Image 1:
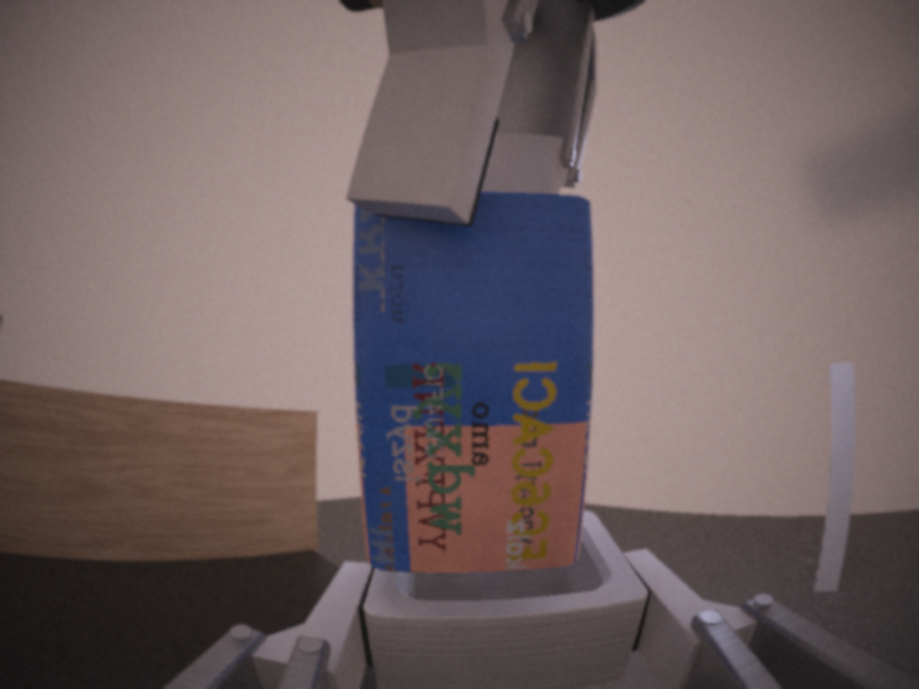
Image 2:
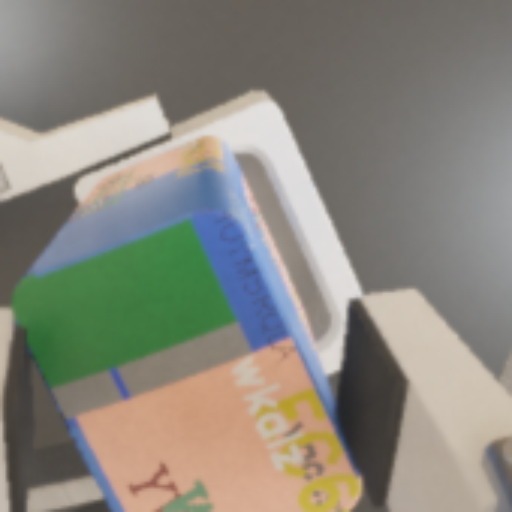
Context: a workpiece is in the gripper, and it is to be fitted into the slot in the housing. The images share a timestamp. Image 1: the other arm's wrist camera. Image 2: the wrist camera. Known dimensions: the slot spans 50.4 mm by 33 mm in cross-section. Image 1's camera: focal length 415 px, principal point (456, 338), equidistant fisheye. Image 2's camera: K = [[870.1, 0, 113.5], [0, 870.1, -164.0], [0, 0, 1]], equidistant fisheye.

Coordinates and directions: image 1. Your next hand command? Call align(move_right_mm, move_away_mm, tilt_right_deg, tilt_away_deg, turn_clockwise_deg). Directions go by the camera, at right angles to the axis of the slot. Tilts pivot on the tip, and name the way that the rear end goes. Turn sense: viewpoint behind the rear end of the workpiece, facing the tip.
align(7.9, 4.8, 0, 0, 0)
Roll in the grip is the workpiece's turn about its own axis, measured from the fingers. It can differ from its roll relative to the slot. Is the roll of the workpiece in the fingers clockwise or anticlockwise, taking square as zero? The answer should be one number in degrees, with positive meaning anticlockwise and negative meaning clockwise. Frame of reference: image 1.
23
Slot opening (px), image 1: (501, 557)
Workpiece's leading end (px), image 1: (472, 538)
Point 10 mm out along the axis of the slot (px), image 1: (503, 526)
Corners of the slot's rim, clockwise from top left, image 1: (413, 528), (576, 522), (610, 583), (401, 594)
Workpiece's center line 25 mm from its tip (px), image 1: (472, 447)
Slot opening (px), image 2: (230, 272)
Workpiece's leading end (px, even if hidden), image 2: (198, 257)
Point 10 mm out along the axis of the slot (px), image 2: (231, 284)
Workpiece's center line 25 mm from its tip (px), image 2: (196, 290)
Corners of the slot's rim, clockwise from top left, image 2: (117, 202), (254, 143), (340, 335), (205, 390)
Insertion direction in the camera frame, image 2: [0.11, 0.22, 0.97]
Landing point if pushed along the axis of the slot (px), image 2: (199, 247)
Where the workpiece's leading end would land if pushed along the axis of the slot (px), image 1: (471, 566)
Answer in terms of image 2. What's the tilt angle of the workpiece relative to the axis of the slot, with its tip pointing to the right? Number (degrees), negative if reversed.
0
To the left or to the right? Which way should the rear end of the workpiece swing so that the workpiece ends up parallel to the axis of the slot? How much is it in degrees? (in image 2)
0°
